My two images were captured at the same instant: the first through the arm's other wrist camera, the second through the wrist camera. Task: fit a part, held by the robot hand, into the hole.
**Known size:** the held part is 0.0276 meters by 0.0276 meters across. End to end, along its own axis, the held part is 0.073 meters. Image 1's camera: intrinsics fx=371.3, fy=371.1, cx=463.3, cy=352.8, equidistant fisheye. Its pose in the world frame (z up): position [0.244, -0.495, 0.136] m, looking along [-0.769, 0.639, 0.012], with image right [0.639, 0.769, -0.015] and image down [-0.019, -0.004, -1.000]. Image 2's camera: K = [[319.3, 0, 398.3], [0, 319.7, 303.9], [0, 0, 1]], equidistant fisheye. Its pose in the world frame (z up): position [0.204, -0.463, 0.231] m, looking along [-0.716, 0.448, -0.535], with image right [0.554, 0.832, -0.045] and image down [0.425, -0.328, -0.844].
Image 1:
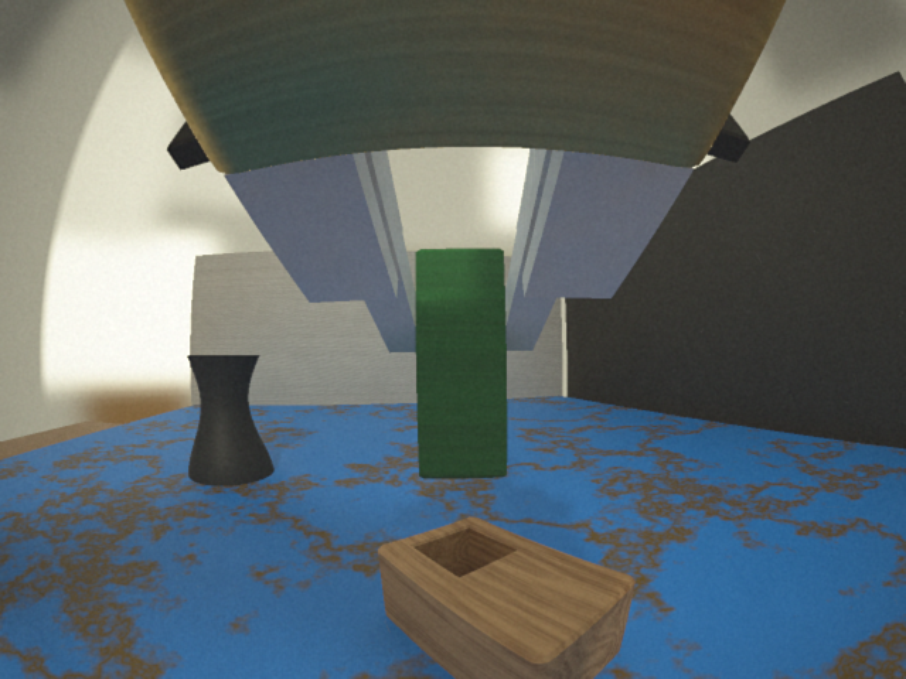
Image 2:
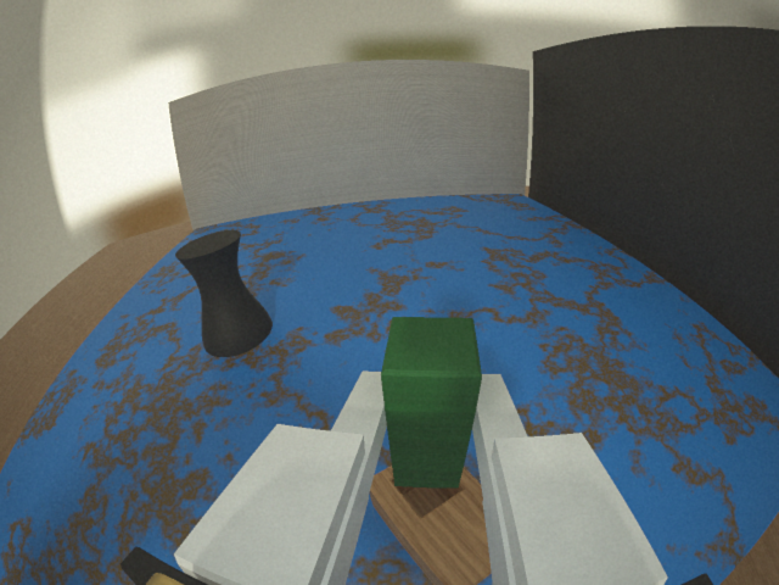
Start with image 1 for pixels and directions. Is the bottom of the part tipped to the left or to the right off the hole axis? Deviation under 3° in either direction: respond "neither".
neither
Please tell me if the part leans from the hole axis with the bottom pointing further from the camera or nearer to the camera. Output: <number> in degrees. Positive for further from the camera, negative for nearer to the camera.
0
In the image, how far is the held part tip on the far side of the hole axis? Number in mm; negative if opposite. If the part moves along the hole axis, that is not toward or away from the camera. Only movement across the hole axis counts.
-5.0
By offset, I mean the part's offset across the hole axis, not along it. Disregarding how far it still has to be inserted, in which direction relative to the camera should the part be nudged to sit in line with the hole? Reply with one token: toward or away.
away
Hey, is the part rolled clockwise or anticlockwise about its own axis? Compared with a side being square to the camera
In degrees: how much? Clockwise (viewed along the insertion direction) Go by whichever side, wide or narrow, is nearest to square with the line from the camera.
0°
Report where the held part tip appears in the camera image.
(462, 467)
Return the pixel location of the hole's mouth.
(464, 547)
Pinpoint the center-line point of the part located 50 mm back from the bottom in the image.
(460, 323)
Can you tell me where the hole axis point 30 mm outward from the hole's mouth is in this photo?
(463, 477)
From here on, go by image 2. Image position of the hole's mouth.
(427, 484)
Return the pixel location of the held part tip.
(427, 462)
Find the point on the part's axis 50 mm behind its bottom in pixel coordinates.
(430, 392)
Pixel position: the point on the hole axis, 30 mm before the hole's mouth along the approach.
(428, 459)
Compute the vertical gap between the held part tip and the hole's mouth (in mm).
35.4 mm
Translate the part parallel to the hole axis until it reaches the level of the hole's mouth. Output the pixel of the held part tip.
(426, 492)
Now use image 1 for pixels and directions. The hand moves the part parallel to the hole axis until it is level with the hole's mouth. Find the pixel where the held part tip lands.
(464, 554)
